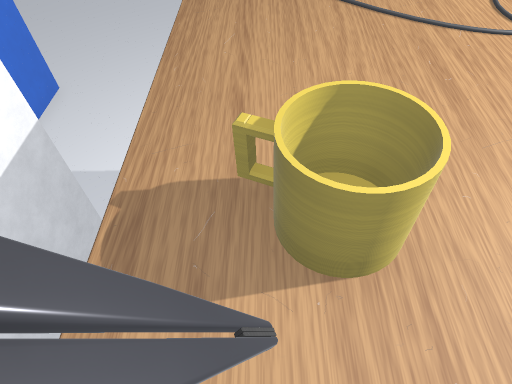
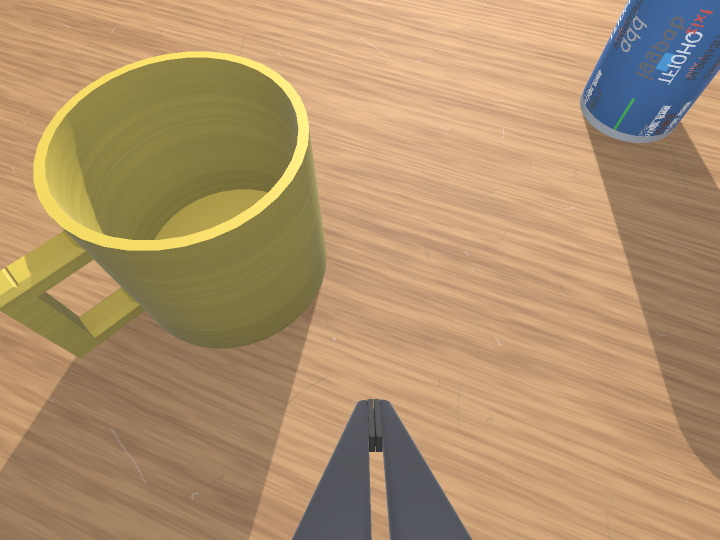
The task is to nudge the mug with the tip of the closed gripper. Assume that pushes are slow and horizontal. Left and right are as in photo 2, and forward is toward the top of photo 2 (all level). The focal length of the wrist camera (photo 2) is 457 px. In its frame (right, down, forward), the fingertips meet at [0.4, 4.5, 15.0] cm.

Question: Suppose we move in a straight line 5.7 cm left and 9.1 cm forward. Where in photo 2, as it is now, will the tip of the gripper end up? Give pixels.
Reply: [237, 190]

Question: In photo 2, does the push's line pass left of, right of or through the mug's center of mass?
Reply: Right of it

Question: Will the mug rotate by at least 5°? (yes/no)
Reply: yes

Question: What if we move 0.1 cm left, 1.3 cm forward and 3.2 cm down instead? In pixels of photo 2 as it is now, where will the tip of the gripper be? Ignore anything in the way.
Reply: [368, 390]

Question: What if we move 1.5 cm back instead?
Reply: [374, 453]

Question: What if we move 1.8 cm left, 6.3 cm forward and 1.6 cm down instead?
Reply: [329, 264]
